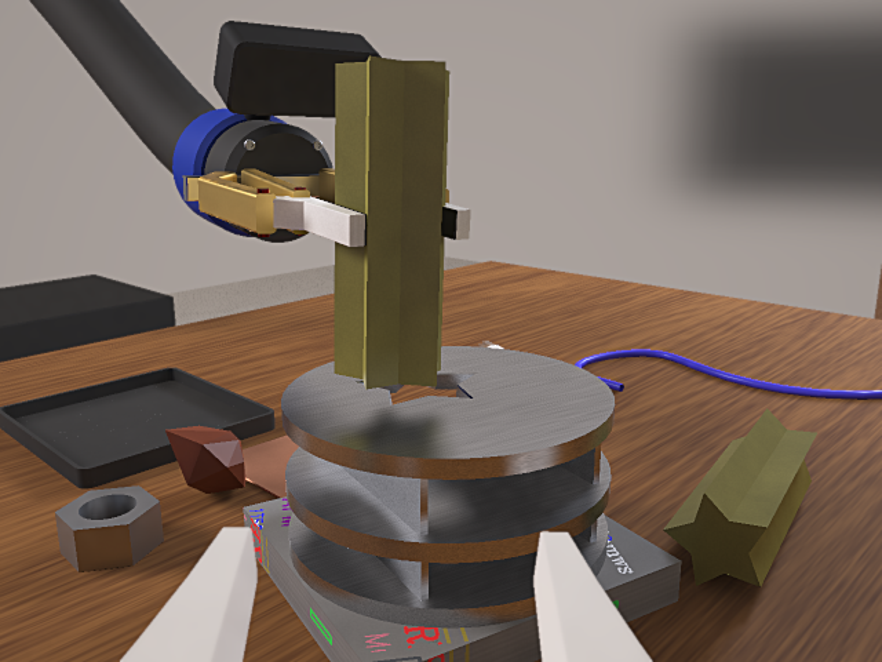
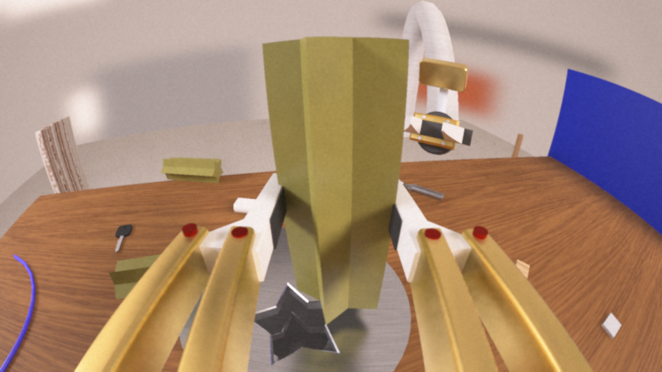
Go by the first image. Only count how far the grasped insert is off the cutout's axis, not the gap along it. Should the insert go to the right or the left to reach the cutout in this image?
The right

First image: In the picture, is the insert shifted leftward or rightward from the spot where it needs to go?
It's shifted leftward.

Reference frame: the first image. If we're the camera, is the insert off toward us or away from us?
toward us

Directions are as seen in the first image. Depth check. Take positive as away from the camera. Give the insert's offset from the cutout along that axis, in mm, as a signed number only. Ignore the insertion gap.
-24.0

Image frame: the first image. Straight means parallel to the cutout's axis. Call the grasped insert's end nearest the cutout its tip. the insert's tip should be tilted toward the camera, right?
no

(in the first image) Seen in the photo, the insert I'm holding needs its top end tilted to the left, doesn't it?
Yes

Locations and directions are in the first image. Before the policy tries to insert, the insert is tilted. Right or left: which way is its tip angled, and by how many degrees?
Left, 2 degrees

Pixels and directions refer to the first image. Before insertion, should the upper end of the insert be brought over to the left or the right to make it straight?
left
